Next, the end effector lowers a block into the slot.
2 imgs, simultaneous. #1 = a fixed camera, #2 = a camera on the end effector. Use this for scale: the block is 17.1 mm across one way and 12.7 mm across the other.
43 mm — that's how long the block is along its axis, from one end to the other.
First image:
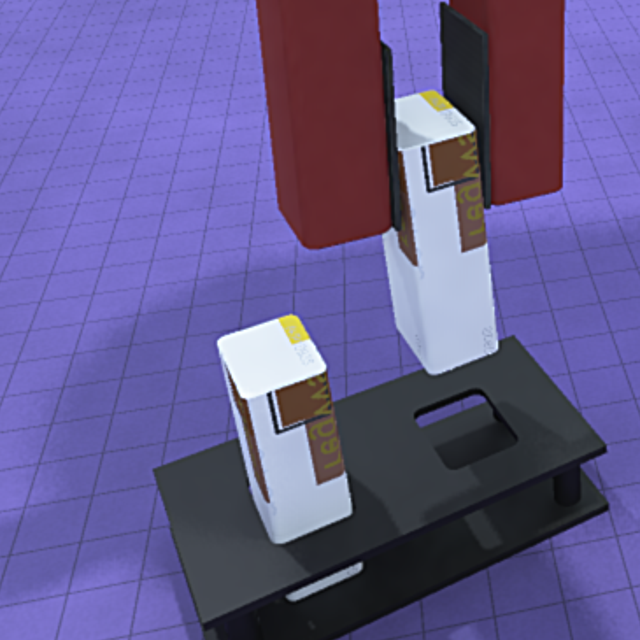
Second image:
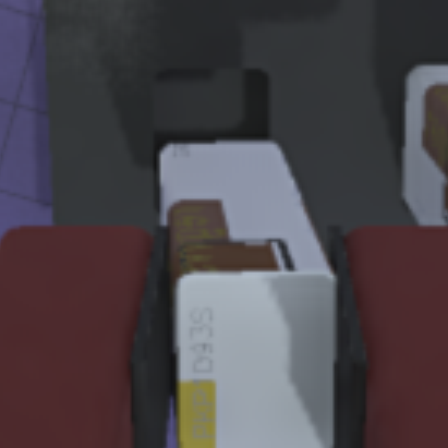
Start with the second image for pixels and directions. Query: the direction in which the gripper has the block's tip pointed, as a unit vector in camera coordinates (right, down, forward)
[-0.08, -0.32, 0.95]
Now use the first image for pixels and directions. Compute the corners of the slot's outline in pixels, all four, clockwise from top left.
(410, 412), (479, 385), (522, 442), (449, 473)
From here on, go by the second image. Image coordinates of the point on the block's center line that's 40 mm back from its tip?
(253, 361)
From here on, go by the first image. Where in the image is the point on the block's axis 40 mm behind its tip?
(420, 134)
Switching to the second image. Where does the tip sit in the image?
(221, 220)
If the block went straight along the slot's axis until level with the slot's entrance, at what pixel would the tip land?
(213, 177)
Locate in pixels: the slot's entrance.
(212, 144)
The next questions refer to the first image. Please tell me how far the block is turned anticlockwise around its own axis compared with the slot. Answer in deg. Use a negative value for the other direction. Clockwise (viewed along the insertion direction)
0
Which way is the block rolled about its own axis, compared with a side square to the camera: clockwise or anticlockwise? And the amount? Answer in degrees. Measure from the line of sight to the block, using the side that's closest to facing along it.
anticlockwise, 18°
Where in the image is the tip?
(446, 337)
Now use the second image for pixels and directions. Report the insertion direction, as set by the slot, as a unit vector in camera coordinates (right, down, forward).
[-0.07, -0.32, 0.94]
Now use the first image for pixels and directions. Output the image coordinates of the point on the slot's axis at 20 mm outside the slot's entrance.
(455, 336)
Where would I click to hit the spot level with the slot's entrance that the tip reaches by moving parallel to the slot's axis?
(455, 414)
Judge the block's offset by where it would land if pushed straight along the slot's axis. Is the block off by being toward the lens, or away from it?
Away from the lens, 4 mm.
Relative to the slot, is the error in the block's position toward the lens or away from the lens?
Away from the lens
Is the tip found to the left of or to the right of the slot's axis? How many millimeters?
left, 1 mm
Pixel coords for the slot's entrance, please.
(465, 427)
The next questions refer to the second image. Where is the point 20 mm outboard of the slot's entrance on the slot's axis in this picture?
(221, 191)
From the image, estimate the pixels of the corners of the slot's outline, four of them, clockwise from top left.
(152, 69), (270, 67), (269, 217), (155, 219)
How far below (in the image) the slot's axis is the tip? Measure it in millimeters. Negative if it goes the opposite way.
+4
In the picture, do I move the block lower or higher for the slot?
Move it higher in the picture.
